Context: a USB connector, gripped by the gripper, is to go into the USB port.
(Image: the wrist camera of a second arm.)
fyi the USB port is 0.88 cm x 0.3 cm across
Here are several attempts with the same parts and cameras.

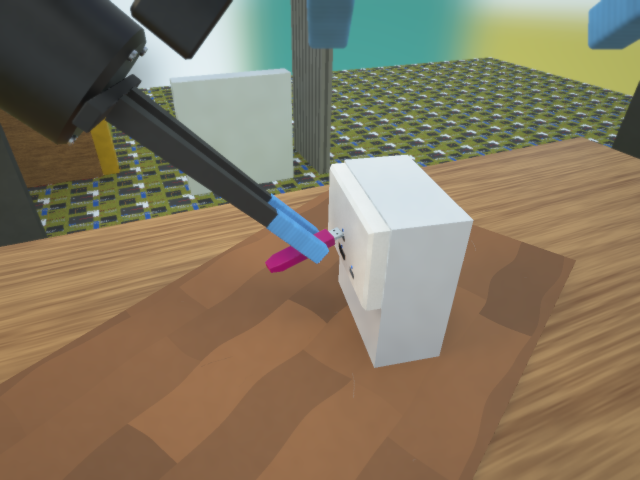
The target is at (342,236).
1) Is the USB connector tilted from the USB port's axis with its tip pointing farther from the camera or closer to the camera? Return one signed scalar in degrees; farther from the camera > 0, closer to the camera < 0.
7

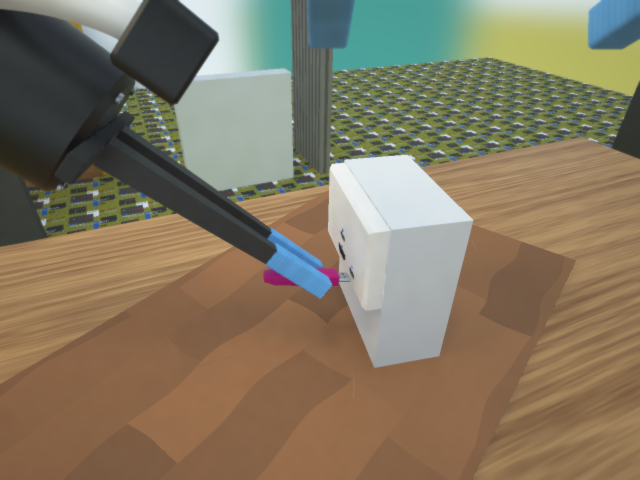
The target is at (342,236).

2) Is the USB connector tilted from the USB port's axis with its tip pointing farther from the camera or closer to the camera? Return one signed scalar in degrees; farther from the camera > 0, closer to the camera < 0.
4

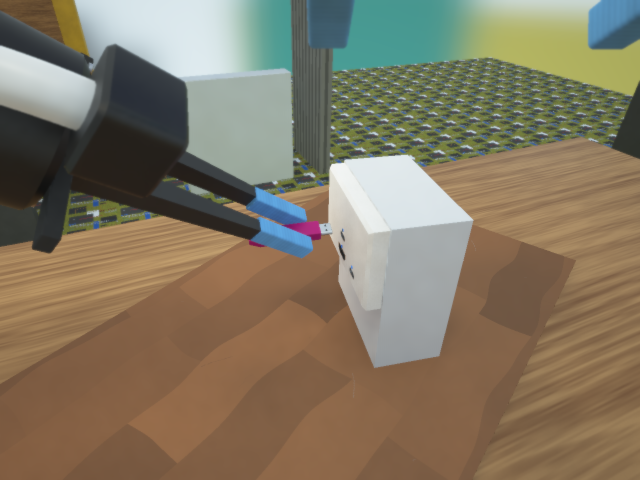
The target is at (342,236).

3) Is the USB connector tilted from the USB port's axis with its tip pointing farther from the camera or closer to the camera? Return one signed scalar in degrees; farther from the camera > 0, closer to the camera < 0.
-3
